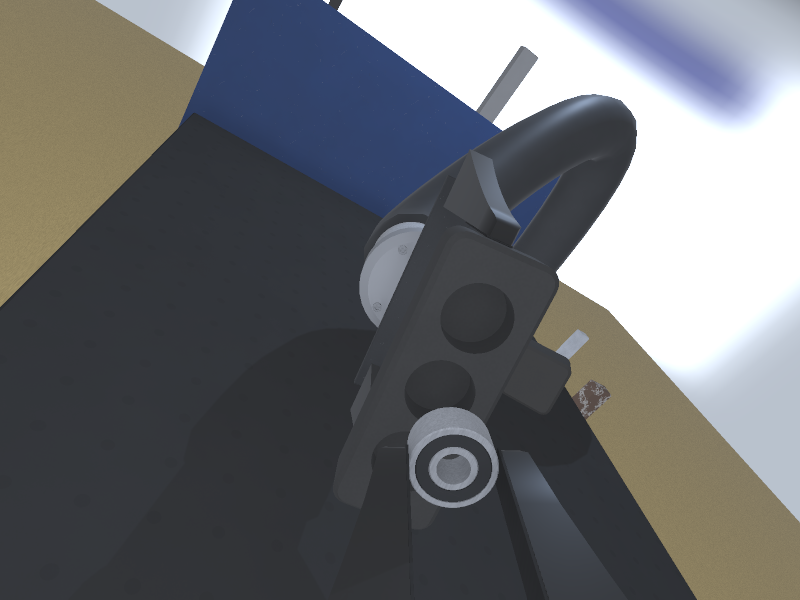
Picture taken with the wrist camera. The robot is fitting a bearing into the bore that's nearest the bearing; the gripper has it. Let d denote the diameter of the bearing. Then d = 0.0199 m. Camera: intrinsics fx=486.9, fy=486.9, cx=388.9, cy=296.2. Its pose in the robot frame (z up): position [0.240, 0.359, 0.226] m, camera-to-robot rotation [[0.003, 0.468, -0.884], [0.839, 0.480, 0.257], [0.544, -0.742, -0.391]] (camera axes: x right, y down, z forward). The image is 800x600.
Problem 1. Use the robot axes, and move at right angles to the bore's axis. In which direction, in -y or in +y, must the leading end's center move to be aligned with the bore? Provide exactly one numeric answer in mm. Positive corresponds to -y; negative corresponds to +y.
1.0
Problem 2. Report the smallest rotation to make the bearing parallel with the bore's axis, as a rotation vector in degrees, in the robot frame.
[0, 0, 0]
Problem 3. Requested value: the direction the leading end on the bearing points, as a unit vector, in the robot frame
[-0.97, 0.15, -0.19]
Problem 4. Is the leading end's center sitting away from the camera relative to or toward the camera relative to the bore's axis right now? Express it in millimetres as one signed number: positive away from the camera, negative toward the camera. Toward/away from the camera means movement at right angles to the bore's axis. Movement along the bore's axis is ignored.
1.9
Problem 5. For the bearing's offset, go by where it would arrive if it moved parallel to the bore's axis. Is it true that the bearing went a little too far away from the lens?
Yes
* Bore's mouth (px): (439, 393)
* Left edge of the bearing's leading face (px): (408, 452)
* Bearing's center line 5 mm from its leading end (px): (451, 457)
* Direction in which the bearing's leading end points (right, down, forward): [0.02, -0.24, 0.97]
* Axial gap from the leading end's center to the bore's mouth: 24.2 mm
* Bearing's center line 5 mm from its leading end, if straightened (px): (451, 457)
